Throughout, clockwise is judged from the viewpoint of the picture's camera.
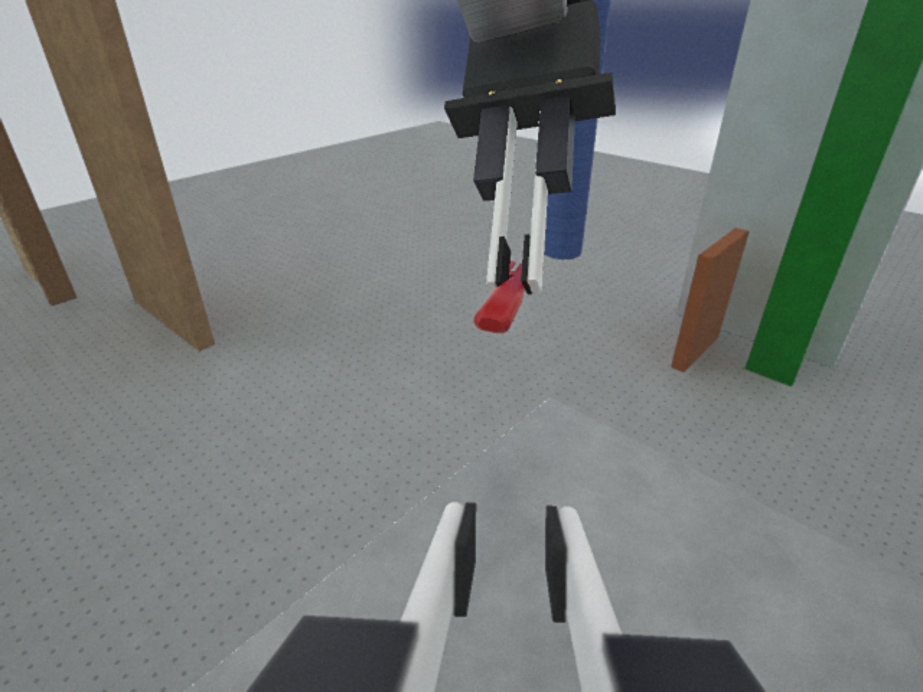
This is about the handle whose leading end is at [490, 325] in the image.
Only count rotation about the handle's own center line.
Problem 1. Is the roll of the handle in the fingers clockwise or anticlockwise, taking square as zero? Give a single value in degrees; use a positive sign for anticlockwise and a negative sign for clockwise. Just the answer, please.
-15
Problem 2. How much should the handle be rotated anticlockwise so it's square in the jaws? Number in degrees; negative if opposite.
+15
